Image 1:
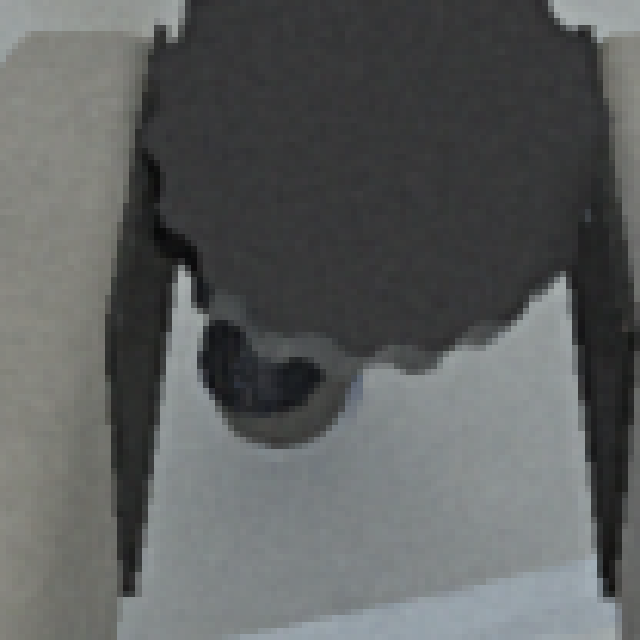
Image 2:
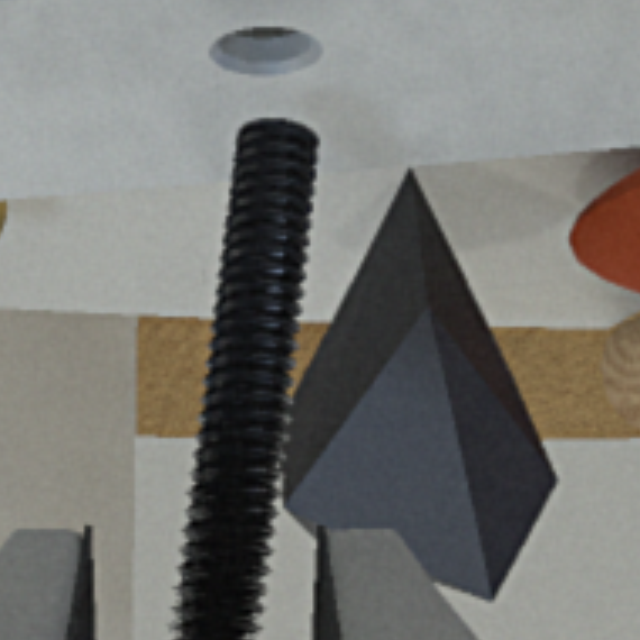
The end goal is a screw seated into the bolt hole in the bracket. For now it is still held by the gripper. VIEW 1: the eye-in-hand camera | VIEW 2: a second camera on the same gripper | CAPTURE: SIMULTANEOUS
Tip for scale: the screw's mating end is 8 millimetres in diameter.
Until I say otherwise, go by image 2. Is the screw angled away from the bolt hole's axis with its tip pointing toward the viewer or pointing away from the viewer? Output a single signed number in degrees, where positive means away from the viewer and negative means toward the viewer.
+5
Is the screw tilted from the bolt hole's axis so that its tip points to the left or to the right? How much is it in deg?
7° right
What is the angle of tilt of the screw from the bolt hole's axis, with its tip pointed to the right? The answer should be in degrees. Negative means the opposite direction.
+7
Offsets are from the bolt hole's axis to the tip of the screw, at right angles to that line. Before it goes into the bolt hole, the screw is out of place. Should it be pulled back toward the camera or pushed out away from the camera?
Pushed out
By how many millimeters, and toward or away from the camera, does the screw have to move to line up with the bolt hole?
0.9 mm away from the camera.
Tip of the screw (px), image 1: (260, 359)
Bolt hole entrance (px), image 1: (280, 380)
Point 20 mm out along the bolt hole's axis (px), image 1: (269, 295)
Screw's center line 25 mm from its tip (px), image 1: (303, 277)
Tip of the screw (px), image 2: (278, 135)
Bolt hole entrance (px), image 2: (265, 52)
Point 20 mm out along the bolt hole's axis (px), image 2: (270, 253)
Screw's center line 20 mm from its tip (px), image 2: (253, 341)
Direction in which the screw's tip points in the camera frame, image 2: [0.15, -0.89, 0.44]
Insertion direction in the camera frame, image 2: [0.01, -0.93, 0.37]
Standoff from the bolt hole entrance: 8.9 mm
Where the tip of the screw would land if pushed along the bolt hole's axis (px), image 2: (276, 47)
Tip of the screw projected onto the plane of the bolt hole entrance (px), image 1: (265, 393)
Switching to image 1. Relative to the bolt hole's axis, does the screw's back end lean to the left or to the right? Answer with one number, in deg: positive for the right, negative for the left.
+7
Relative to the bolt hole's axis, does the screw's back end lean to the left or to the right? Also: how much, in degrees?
7° right
